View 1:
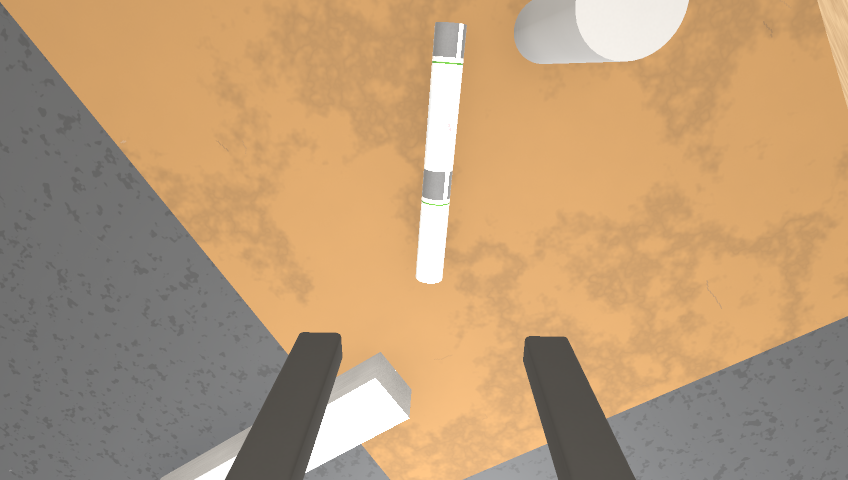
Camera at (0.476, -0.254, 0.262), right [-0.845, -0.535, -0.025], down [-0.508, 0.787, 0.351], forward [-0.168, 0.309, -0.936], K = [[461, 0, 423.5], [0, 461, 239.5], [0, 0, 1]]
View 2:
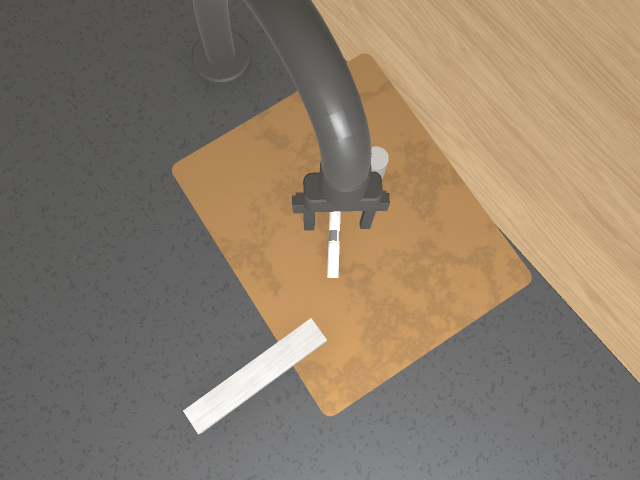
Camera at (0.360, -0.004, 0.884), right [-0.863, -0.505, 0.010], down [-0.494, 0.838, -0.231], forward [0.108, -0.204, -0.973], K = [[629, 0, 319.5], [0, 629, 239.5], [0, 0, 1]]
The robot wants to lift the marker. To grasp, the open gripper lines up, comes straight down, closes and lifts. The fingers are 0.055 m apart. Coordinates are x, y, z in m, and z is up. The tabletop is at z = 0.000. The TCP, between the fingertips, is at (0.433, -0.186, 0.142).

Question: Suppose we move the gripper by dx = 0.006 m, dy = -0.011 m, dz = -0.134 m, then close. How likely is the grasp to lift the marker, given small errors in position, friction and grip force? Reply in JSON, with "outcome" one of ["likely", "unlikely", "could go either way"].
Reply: {"outcome": "could go either way"}

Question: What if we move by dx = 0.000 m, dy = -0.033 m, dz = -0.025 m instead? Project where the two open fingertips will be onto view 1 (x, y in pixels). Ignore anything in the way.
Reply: (404, 232) and (570, 234)

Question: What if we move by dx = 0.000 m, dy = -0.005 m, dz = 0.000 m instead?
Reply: (349, 334) and (532, 338)

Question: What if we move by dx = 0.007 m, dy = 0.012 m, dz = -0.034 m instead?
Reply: (328, 307) and (473, 310)
